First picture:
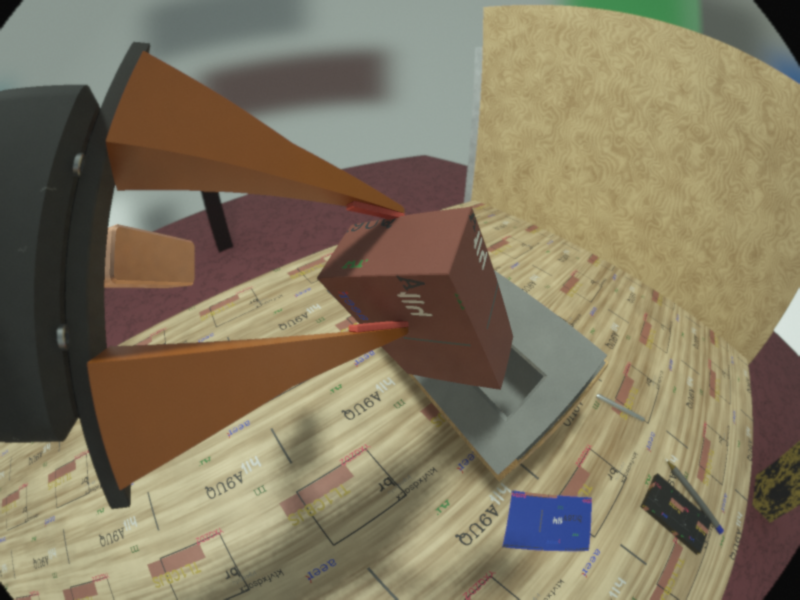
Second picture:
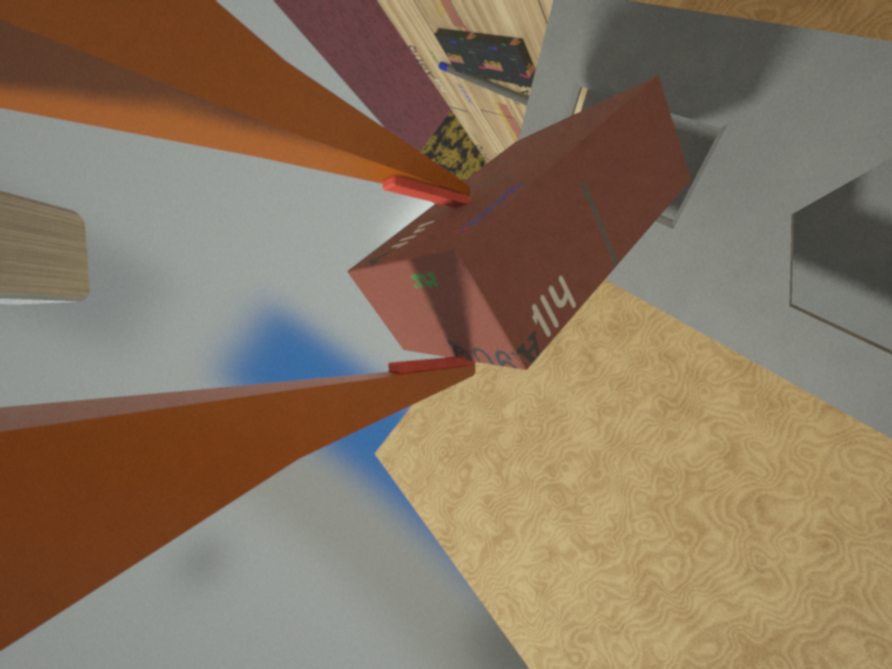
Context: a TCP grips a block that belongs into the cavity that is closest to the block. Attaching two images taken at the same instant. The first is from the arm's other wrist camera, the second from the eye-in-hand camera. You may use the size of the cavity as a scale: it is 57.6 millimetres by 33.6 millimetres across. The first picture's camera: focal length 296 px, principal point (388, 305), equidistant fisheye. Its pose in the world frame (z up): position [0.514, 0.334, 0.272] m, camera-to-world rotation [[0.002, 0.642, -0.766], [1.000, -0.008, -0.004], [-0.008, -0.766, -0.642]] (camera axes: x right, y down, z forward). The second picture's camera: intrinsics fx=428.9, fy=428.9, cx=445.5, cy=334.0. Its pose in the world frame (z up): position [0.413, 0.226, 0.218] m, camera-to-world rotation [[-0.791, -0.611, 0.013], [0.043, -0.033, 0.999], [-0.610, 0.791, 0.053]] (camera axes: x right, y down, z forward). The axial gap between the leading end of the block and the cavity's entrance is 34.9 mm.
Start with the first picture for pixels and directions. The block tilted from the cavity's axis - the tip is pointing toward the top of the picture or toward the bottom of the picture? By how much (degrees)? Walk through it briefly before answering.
Tip at (459, 356)
50 mm back along its center line: (425, 301)
If it were straight, that would be at (404, 341)
The difference has a component of 44.6 px toward the top of the picture
At about 2.41 px/mm, that's 44.6 / 2.41 = 18.5 mm
Its tail end leans asin(18.5 / 50) = 22° that way, so its tip points toward the bottom of the picture
Final answer: 22 deg down
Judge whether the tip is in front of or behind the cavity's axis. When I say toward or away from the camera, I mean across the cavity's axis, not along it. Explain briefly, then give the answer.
The first picture: tip at (459, 356), cavity at (493, 367)
The second picture: tip at (593, 157), cavity at (623, 152)
Let g be the gap along the axis, d the offset away from the first picture's camera, and s the offset downward in the first picture
s ≈ -0.9 mm
In the first picture it looks 19.5 mm out along the axis: 0.36 g + 0.93 d + 0.01 s = 19.5
In the second picture it looks 9.1 mm out along the axis: 0.45 g - 0.89 d + 0.05 s = 9.1
Solving: g = 35.0 mm, d = 7.4 mm
Final answer: Behind
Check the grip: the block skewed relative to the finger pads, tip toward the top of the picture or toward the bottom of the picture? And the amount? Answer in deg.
38 deg down
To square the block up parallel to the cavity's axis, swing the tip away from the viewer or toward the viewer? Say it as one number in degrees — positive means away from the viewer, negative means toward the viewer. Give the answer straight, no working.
-3
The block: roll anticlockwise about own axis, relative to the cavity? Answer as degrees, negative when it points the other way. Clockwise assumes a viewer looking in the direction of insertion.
+35
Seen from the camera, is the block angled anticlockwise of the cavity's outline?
Yes
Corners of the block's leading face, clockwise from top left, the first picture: (425, 329), (513, 337), (501, 390), (407, 374)
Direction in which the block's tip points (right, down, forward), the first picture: [0.46, 0.59, 0.66]
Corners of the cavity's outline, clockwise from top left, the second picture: (578, 86), (719, 128), (671, 222), (552, 170)
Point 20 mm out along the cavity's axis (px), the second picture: (596, 155)
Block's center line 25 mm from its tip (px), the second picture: (551, 195)
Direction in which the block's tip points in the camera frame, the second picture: [0.66, -0.64, 0.41]
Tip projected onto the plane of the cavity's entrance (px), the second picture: (642, 151)
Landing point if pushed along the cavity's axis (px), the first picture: (483, 363)
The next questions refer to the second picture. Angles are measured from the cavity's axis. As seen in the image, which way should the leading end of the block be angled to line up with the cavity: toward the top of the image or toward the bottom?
bottom
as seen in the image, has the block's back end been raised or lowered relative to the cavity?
it's been lowered.
